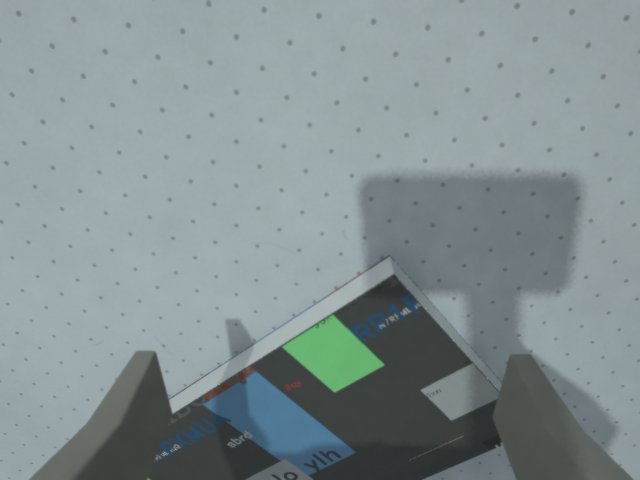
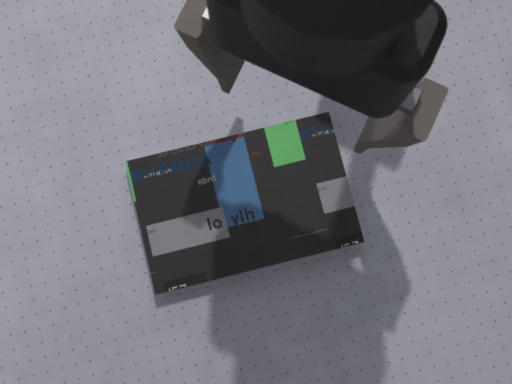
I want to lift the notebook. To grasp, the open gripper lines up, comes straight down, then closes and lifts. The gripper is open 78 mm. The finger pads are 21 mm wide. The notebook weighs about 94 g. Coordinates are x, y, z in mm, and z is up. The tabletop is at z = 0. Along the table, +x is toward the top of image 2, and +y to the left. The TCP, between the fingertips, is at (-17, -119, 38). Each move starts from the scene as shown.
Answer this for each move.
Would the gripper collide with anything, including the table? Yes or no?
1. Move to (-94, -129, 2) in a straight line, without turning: Yes
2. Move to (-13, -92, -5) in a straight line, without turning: Yes
